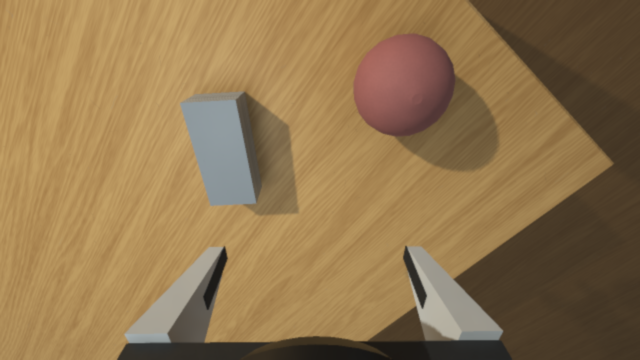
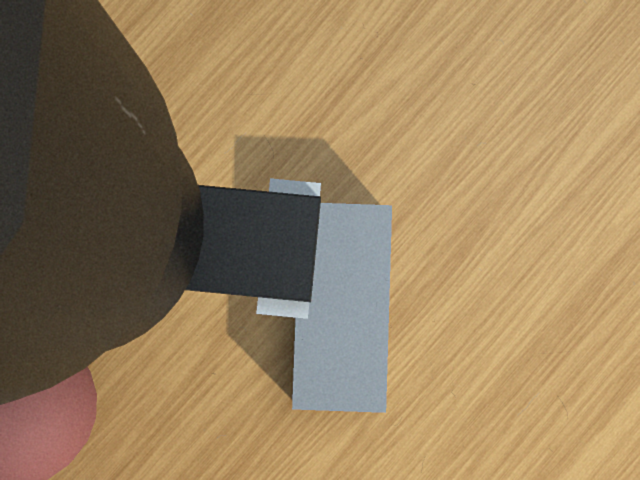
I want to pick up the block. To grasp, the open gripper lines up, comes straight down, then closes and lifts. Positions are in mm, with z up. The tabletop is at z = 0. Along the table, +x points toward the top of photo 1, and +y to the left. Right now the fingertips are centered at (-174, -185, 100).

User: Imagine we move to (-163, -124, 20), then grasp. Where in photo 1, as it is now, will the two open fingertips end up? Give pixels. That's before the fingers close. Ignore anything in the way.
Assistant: (167, 157) and (285, 157)

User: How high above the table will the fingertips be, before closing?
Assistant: 20 mm

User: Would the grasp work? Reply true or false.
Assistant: true

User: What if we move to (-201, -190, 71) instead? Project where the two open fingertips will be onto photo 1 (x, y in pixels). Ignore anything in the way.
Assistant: (257, 250) and (392, 250)

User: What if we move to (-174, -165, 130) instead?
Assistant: (147, 314) and (373, 313)
